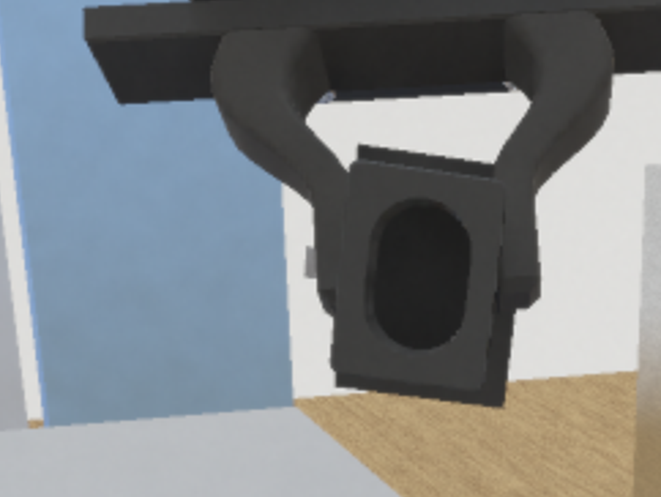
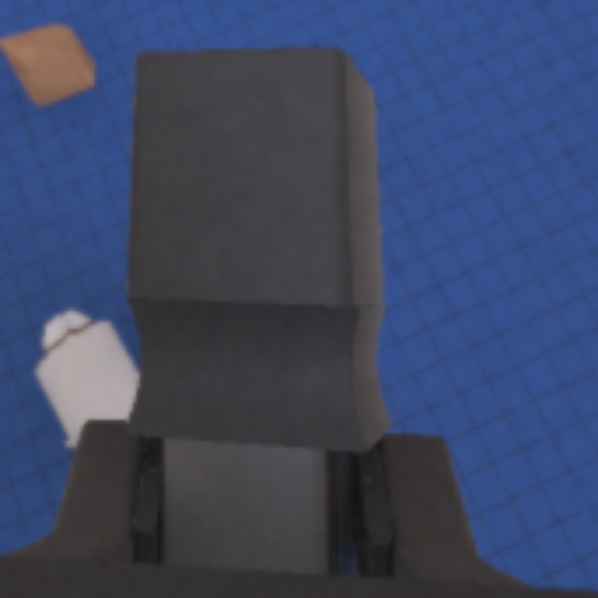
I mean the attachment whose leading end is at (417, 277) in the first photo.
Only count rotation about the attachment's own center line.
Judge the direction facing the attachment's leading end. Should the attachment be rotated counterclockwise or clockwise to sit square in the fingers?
Counterclockwise
